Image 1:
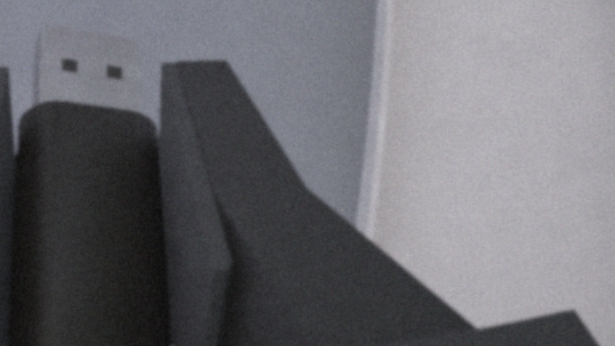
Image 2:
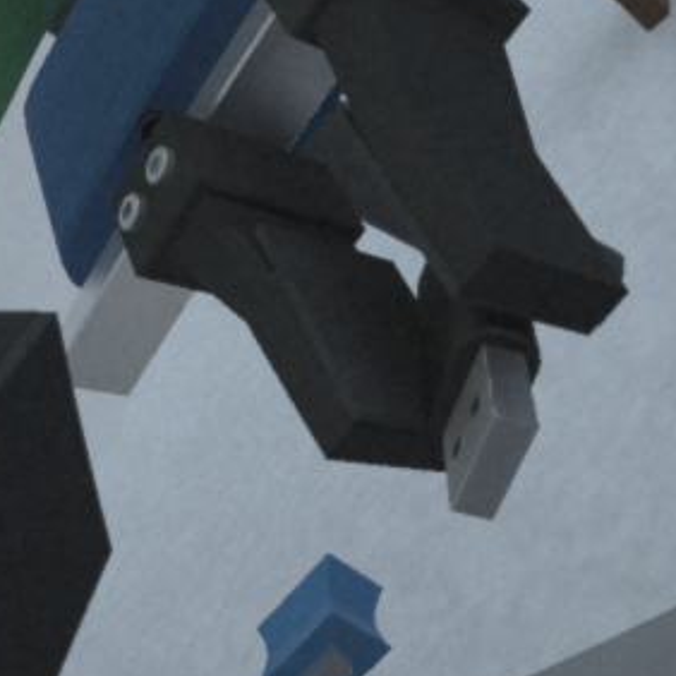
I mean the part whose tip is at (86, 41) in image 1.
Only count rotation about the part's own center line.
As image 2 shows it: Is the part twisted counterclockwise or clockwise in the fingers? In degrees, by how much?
16° counterclockwise
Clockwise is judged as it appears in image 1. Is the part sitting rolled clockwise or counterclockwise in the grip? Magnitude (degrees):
16° clockwise
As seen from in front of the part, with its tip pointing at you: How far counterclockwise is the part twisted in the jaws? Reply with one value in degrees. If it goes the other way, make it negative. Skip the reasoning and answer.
16
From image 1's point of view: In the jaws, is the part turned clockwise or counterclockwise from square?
clockwise
